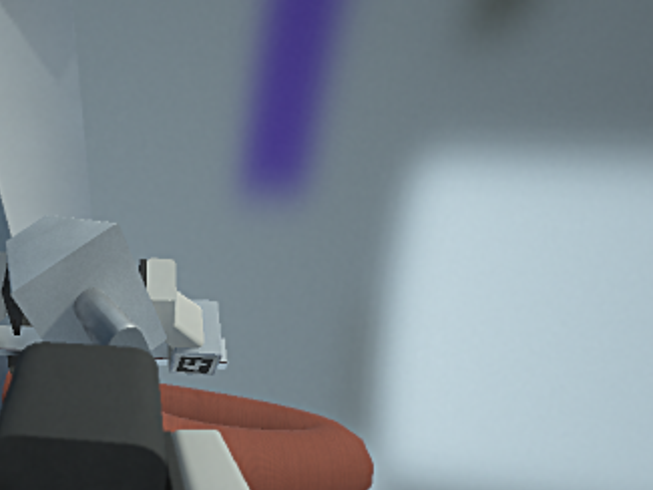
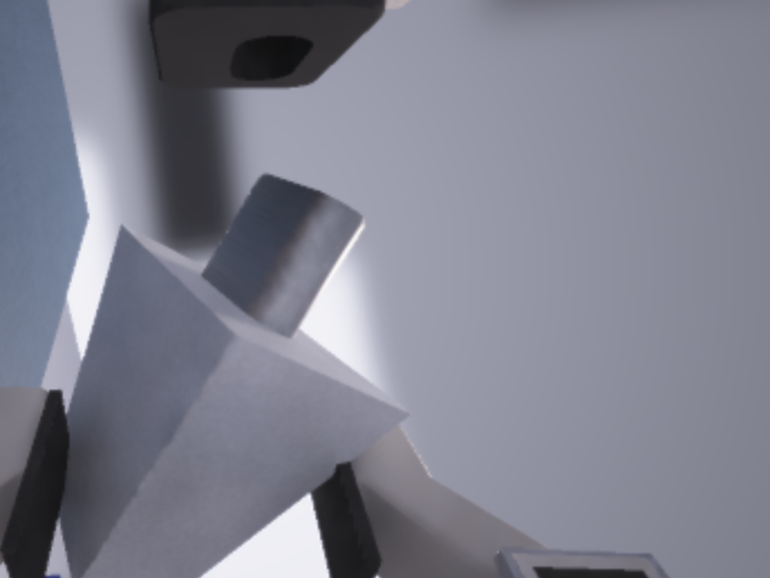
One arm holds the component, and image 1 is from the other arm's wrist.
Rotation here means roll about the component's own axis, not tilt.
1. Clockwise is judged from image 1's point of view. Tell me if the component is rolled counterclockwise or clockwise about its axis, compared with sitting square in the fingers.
Counterclockwise

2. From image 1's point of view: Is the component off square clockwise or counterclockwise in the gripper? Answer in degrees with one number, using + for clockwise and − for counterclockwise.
-26

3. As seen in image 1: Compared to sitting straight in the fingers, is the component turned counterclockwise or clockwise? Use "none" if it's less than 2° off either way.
Counterclockwise

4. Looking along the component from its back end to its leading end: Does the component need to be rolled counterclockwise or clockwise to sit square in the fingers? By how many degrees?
Counterclockwise, 26°
